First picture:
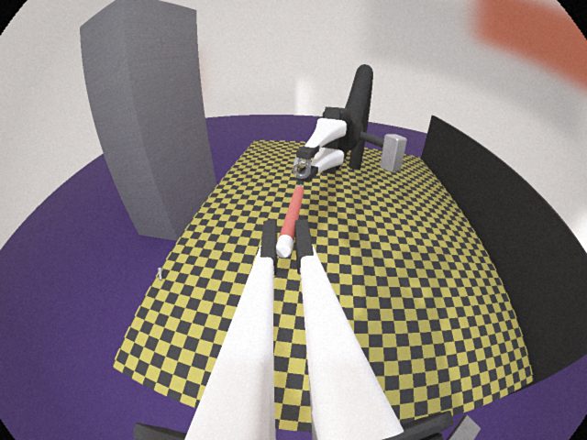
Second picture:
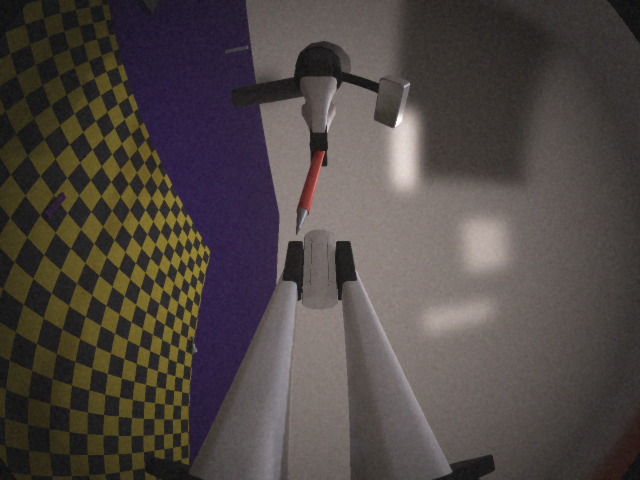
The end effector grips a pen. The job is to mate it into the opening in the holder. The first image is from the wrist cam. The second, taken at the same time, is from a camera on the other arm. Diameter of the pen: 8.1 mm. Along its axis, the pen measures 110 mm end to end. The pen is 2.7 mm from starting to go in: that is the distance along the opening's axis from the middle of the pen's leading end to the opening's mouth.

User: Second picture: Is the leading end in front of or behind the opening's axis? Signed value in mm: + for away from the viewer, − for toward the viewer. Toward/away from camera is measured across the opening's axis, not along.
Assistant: 1.0

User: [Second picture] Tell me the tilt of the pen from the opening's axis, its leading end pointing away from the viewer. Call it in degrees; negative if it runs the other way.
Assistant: -2

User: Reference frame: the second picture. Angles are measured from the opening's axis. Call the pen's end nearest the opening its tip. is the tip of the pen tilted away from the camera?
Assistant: no

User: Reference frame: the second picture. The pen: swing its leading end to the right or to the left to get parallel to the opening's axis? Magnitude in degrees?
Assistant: Right, 9 degrees
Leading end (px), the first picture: (301, 184)
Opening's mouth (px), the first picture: (301, 170)
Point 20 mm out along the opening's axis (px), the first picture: (300, 179)
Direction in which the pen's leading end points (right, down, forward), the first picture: [0.12, -0.48, 0.87]
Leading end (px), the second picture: (296, 234)
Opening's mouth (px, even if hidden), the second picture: (319, 238)
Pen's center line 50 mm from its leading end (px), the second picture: (311, 180)
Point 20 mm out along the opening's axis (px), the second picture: (319, 211)
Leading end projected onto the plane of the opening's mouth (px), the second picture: (296, 238)
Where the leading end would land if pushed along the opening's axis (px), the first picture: (301, 183)
